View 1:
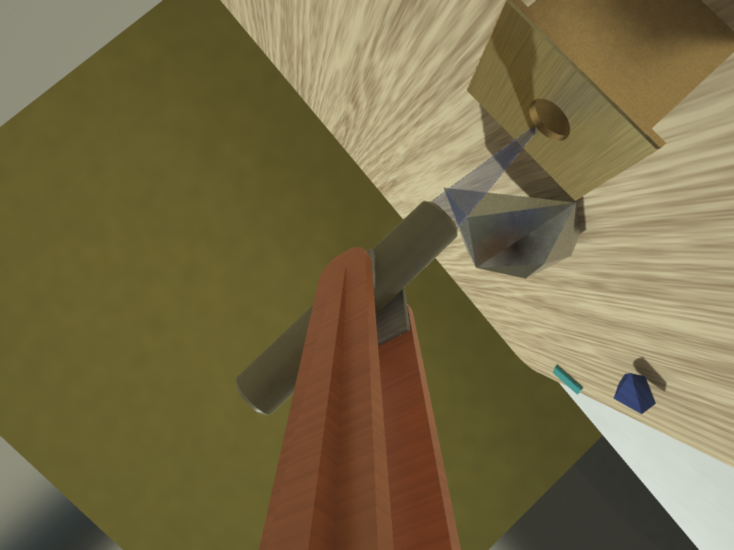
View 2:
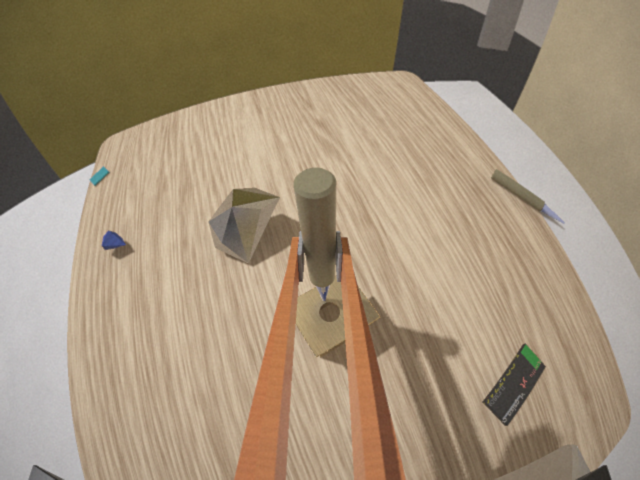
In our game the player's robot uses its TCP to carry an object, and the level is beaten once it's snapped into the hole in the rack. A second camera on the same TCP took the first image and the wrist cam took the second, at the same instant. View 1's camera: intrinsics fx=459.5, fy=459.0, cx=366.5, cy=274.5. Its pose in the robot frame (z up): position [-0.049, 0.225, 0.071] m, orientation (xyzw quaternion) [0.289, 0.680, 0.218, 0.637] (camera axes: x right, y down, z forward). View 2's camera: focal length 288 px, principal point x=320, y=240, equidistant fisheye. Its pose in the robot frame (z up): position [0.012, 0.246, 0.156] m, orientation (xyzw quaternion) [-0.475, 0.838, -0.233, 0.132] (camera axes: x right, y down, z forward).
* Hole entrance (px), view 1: x=549, y=120
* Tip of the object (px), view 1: x=532, y=131
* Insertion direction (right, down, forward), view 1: [0.74, -0.66, 0.09]
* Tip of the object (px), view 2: x=324, y=299
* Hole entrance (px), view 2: x=329, y=312
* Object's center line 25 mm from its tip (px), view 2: x=322, y=280
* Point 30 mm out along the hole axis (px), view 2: x=331, y=291
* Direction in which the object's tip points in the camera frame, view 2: [0.04, 0.53, 0.85]
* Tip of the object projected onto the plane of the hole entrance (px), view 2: x=324, y=299
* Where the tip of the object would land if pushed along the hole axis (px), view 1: x=532, y=130

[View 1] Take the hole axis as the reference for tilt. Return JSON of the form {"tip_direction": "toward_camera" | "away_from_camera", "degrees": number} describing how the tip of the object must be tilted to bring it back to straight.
{"tip_direction": "away_from_camera", "degrees": 2}

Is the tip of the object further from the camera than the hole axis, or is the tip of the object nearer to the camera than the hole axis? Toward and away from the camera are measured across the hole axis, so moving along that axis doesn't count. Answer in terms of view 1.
Further

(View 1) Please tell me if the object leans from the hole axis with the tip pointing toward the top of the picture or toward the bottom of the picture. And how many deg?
2° up

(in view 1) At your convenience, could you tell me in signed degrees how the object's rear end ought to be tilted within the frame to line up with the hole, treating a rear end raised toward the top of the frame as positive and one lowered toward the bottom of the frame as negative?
+2°
